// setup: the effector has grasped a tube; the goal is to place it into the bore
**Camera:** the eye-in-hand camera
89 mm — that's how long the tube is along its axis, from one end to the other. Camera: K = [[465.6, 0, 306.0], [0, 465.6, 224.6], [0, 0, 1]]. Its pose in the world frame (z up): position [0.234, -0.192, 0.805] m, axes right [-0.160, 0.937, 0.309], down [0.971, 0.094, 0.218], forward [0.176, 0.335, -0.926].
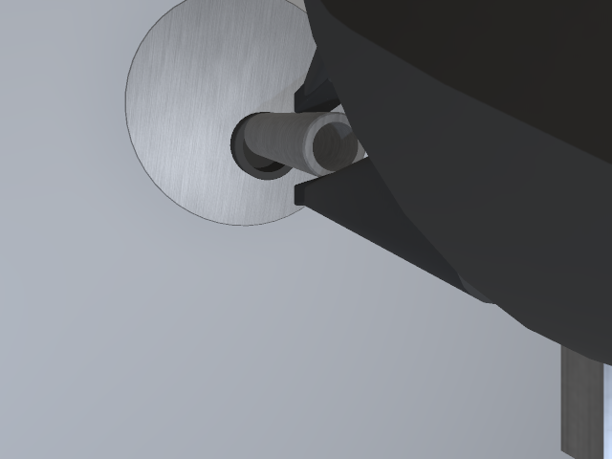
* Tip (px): [265, 134]
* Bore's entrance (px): [268, 146]
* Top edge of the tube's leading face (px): [264, 113]
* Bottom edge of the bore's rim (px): [268, 172]
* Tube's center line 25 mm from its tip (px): [278, 137]
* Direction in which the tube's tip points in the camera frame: [-0.31, -0.22, 0.93]
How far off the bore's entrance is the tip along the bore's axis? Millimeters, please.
Unclear from nearly end-on: probably 0 to 7 mm. A look from the side would help.
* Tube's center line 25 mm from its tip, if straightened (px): [278, 137]
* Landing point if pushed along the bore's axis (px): [264, 134]
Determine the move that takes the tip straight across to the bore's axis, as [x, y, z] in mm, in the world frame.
[5.1, 2.4, 0.0]
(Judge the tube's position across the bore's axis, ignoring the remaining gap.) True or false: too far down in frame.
False
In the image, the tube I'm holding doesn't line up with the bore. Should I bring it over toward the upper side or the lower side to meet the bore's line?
lower
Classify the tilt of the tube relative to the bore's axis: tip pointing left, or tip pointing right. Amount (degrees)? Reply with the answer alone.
0°
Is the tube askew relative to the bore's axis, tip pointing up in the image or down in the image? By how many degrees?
0°
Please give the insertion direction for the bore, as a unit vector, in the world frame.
[0.00, 0.00, -1.00]
